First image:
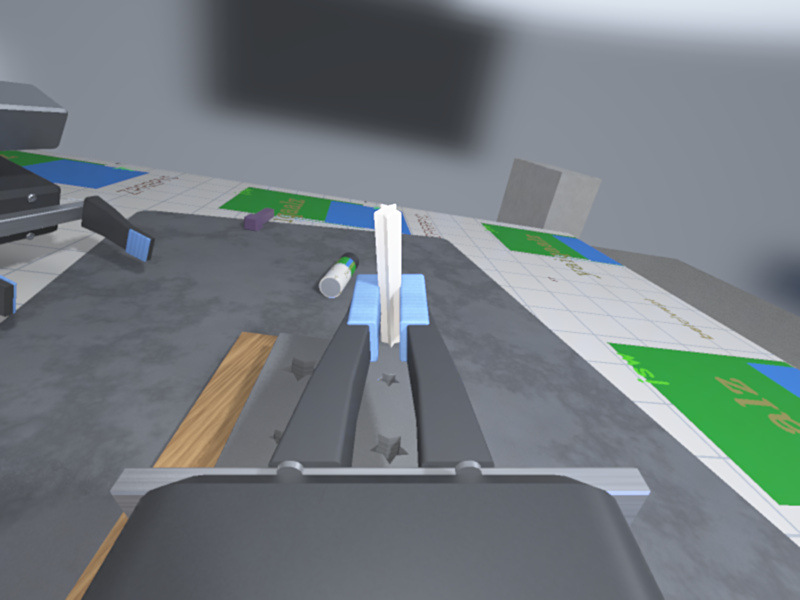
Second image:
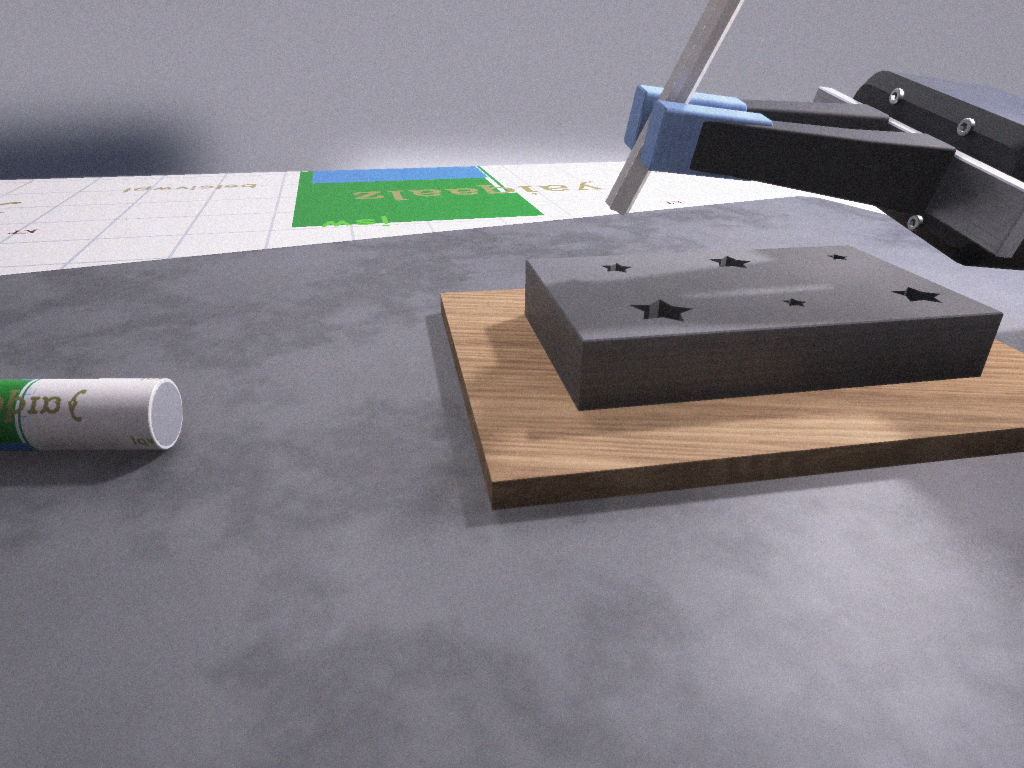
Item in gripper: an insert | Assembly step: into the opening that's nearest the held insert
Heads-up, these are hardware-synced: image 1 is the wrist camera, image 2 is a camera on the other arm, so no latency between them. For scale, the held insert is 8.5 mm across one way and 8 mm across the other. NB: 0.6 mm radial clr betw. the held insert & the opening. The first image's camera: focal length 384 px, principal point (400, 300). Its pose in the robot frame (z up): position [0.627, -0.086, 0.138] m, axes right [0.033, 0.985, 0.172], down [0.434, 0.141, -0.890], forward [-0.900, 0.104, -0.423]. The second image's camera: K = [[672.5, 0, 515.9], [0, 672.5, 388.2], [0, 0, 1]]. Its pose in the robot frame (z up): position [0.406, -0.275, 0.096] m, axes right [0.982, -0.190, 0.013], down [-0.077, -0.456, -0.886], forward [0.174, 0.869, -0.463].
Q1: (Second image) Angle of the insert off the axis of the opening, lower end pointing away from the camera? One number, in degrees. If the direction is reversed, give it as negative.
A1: 2

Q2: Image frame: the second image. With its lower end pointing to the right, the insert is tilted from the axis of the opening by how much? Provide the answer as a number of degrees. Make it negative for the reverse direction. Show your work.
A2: Lower end at (616, 209)
50 mm back along its center line: (701, 49)
If it were straight, that would be at (630, 31)
The difference has a component of 72.4 px to the right
At about 3.62 px/mm, that's 72.4 / 3.62 = 20.0 mm
Its upper end leans asin(20.0 / 50) = 24° that way, so its lower end points to the left
Final answer: -24

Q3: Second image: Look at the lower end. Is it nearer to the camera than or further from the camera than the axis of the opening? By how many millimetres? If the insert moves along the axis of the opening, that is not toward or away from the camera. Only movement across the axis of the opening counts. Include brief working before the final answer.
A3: The second image: lower end at (616, 209), opening at (616, 267)
The first image: lower end at (391, 340), opening at (388, 378)
Let g be the gap along the axis, d the offset away from the second image's camera, and s the offset to the right in the second image
s ≈ -1.6 mm
In the second image it looks 18.0 mm out along the axis: 0.96 g + 0.29 d = 18.0
In the first image it looks -2.3 mm across the axis (right is positive): 0.98 d - 0.21 s = -2.3
Solving: g = 19.6 mm, d = -2.7 mm
Final answer: Nearer, 2.7 mm

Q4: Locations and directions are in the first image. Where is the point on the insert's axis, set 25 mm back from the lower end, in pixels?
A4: (390, 302)

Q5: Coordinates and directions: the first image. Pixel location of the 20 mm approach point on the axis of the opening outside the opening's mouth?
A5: (395, 342)

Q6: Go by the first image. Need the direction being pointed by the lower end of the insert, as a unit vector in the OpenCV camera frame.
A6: [0.00, 0.68, 0.73]

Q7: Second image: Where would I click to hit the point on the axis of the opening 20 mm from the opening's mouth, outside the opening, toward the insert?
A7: (621, 207)

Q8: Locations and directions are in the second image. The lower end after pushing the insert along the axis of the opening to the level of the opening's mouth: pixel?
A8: (611, 269)

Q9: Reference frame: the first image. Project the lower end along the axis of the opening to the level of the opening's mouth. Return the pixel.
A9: (384, 375)
